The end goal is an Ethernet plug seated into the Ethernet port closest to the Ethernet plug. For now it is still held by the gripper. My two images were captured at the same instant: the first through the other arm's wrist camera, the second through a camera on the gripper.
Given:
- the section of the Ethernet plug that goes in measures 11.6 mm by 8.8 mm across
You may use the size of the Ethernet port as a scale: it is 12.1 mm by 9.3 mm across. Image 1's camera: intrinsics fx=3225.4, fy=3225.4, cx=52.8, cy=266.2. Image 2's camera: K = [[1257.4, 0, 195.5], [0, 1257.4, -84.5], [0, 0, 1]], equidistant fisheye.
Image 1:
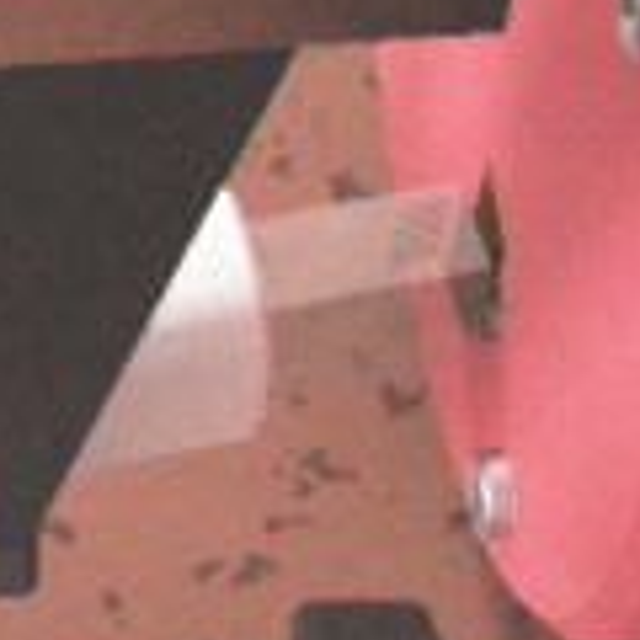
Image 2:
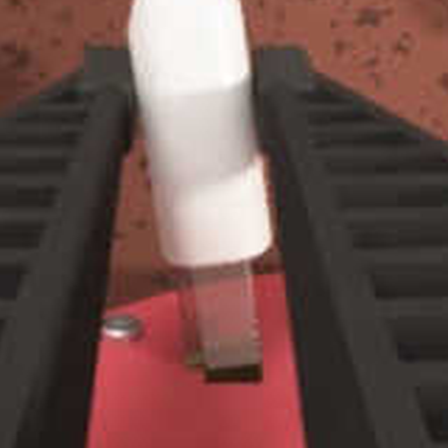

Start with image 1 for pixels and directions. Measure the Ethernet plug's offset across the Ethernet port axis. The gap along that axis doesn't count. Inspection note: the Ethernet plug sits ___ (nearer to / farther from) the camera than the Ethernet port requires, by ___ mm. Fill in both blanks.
Farther from, 2 mm
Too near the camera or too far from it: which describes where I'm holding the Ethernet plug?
Too far from it.
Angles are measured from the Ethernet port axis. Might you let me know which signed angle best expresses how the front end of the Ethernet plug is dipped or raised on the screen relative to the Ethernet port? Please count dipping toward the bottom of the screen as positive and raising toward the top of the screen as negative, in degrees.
-7°
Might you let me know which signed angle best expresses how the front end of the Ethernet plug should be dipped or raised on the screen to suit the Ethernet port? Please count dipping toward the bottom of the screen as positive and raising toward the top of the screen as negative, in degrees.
+7°
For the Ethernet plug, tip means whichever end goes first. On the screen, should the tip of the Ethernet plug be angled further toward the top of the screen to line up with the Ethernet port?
No
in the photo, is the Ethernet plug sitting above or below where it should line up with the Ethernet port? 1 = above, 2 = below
2
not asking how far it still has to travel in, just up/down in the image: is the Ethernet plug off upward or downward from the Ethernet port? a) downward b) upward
a
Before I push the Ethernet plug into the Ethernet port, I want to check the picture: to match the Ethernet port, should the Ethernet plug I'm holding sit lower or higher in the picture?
higher
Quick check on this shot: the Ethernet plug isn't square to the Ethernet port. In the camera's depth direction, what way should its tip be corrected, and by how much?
Toward the camera, 3°
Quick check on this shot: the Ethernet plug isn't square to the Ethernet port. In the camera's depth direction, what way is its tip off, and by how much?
Away from the camera, 3°
